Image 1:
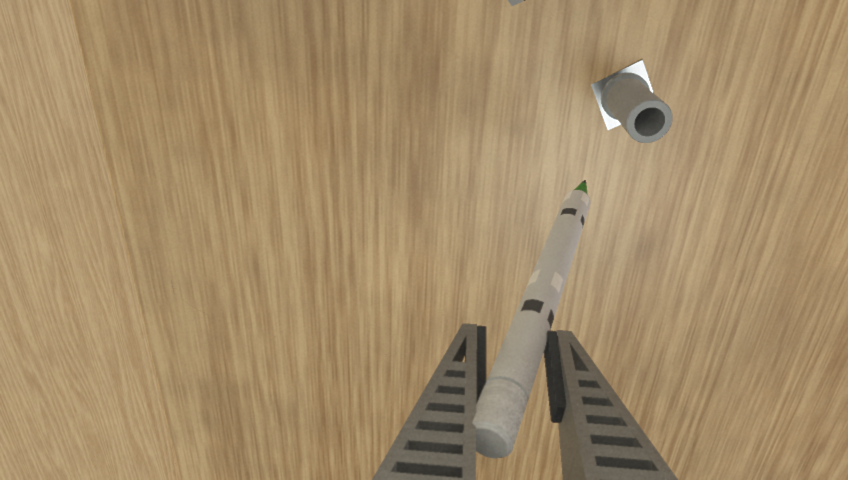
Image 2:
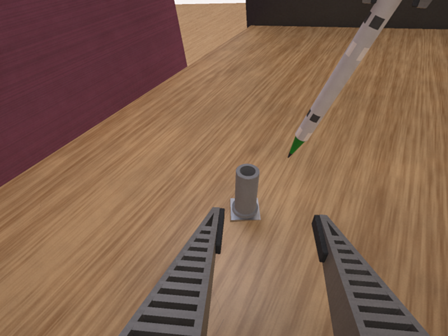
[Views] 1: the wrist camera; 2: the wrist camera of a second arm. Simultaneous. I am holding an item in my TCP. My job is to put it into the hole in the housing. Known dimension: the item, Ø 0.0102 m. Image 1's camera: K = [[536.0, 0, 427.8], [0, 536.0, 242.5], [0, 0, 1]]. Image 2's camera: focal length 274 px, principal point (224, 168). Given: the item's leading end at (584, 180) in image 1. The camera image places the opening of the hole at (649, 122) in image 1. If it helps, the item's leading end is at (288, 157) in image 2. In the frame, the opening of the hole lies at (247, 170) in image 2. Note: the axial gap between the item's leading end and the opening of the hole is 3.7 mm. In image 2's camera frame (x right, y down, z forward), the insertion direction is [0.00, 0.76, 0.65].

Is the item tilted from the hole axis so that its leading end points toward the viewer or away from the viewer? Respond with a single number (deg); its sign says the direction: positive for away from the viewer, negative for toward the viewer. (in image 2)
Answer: 4
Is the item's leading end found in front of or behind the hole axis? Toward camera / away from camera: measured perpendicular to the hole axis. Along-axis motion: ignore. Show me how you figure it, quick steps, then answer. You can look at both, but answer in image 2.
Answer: Image 2: leading end at (288, 157), hole at (247, 170)
Image 1: leading end at (584, 180), hole at (649, 122)
Let g be the gap along the axis, d the offset away from image 2's camera, and s the offset to the right in image 2
s ≈ 28.9 mm
In image 2 it looks 12.7 mm out along the axis: 0.76 g + 0.65 d - 0.06 s = 12.7
In image 1 it looks -34.0 mm across the axis (right is positive): -0.55 d - 0.83 s = -34.0
Solving: g = 3.4 mm, d = 18.2 mm
So: behind
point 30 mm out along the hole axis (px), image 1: (672, 146)
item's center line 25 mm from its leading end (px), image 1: (576, 204)
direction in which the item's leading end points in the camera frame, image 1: [0.37, -0.46, 0.81]
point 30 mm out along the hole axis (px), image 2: (250, 137)
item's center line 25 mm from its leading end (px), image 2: (303, 134)
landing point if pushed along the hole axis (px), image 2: (287, 161)
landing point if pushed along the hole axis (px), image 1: (583, 177)
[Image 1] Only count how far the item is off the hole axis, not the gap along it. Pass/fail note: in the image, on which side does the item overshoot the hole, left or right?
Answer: Left
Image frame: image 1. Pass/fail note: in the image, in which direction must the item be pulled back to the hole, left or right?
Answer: Right
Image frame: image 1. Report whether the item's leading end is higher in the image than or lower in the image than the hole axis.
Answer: lower
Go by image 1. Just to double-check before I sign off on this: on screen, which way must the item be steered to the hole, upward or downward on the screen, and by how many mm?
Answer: Upward, 25.0 mm
